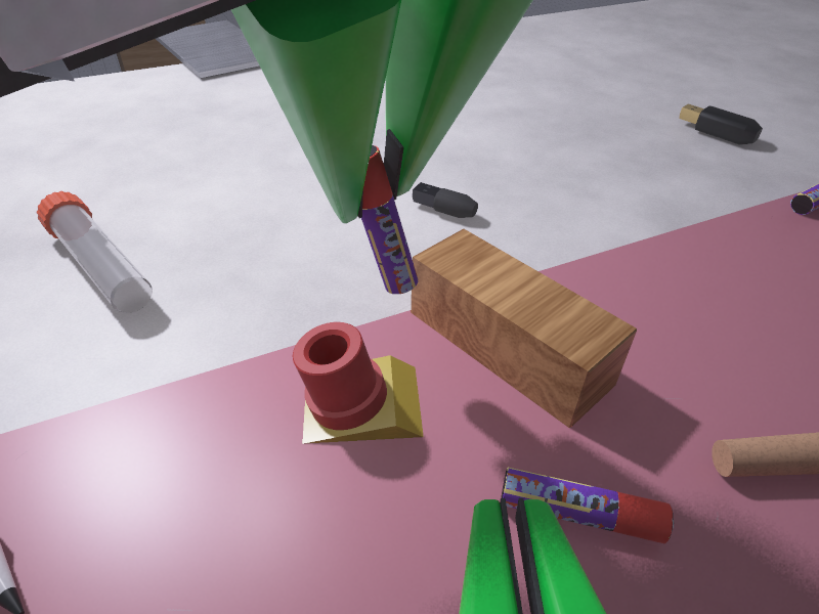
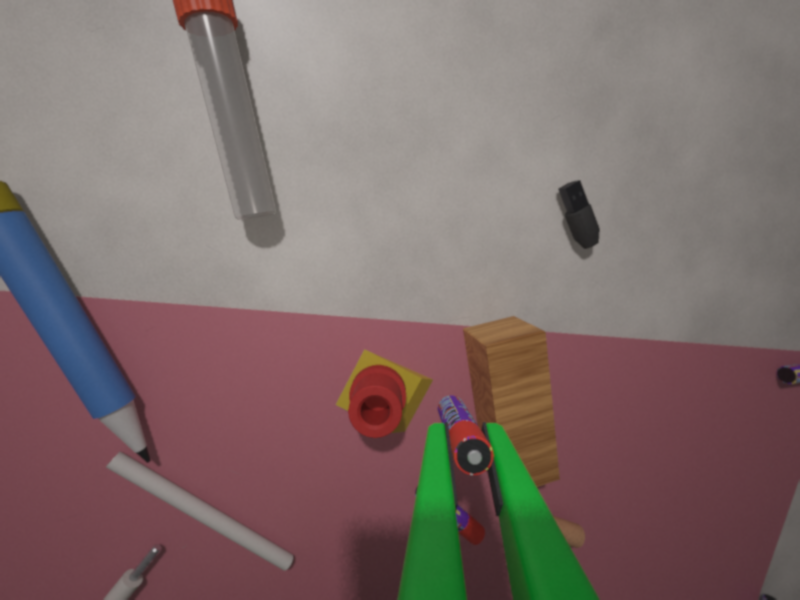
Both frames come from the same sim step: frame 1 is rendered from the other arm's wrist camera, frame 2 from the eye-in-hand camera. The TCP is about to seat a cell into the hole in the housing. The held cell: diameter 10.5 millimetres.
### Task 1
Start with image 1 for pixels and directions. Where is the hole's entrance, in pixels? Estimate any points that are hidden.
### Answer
(326, 346)

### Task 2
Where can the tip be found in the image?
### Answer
(402, 284)

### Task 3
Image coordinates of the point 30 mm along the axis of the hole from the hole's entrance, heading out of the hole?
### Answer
(293, 269)

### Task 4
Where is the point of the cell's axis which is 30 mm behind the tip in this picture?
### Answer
(374, 199)

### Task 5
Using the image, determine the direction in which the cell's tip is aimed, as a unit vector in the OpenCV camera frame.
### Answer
[0.25, 0.77, 0.59]

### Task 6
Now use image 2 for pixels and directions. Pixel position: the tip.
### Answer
(451, 408)

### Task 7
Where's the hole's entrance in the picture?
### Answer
(375, 412)

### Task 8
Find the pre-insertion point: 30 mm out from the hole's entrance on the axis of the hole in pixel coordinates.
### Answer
(368, 449)

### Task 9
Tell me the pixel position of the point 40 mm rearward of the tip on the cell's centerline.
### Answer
(471, 450)

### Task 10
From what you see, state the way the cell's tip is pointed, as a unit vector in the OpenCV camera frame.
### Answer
[0.00, 0.00, 1.00]

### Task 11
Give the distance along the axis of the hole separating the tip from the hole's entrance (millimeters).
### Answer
3.9 mm

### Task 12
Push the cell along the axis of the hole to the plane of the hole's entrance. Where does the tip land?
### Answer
(449, 405)

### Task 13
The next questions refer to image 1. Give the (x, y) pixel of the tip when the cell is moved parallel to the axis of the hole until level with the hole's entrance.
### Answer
(404, 293)

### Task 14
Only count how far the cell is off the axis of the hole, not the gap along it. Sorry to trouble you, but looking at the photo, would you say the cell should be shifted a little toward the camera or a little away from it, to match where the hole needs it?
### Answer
toward

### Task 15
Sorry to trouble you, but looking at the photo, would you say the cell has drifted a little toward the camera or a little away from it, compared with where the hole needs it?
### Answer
away

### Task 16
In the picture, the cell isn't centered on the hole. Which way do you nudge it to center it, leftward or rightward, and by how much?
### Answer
Leftward, 27.5 mm

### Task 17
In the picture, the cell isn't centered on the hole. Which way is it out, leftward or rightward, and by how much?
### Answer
Rightward, 27.5 mm

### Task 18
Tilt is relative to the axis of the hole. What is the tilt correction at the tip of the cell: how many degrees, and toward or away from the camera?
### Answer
5.5° away from the camera

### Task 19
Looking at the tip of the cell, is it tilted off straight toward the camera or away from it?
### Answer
Toward

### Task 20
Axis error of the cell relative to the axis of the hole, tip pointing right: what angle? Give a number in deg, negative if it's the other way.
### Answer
1.4

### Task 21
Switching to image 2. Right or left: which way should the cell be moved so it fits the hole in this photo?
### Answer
left
